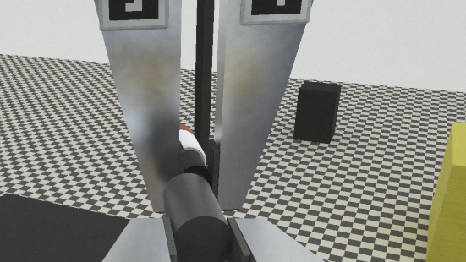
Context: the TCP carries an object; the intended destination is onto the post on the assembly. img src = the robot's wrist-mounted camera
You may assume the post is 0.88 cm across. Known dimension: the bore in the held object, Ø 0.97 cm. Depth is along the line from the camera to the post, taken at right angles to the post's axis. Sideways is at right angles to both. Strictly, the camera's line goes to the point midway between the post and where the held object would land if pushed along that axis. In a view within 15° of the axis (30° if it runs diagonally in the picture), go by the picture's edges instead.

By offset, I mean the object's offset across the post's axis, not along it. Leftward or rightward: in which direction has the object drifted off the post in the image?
Leftward
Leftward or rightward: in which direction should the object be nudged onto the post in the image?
Rightward
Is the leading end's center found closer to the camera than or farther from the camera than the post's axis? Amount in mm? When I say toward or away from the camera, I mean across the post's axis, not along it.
Closer, 2 mm
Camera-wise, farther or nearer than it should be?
Nearer
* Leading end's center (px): (186, 196)
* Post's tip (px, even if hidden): (201, 190)
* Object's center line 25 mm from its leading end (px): (201, 237)
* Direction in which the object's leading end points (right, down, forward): [-0.01, -0.39, 0.92]
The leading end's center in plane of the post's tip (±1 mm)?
No
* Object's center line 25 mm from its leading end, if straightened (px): (202, 235)
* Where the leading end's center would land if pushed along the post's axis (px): (184, 189)
